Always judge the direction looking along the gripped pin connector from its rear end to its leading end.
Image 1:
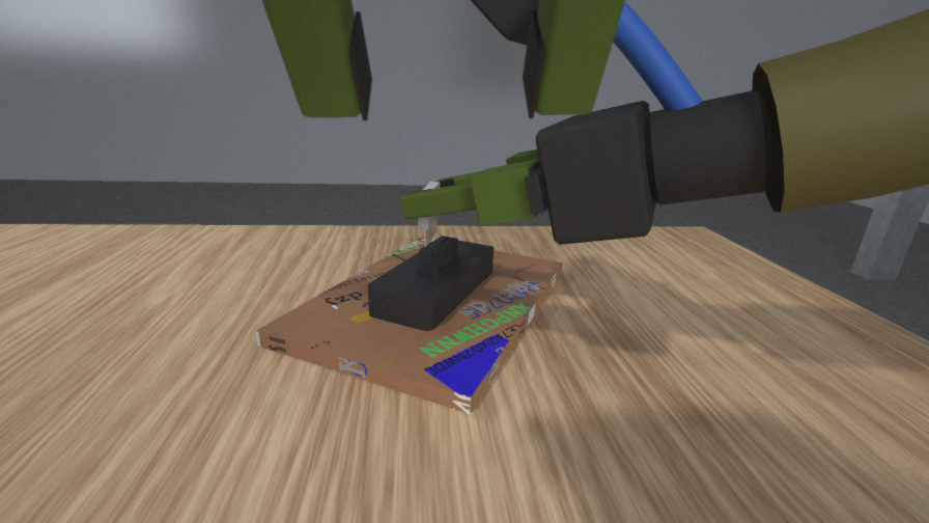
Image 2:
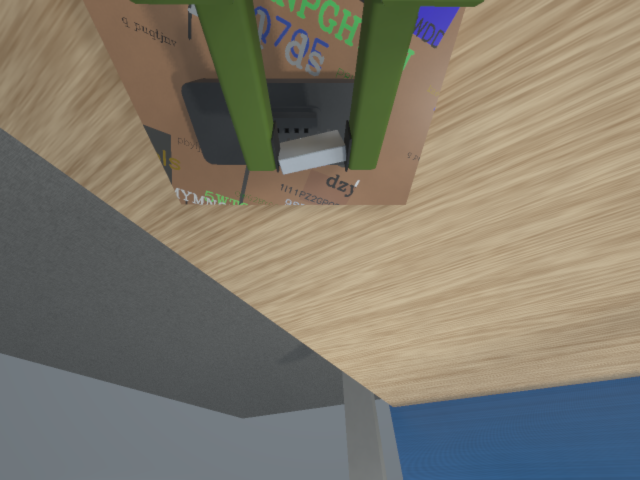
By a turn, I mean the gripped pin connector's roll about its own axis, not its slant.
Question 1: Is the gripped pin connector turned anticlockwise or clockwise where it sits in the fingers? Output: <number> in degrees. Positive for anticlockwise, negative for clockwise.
+10.8
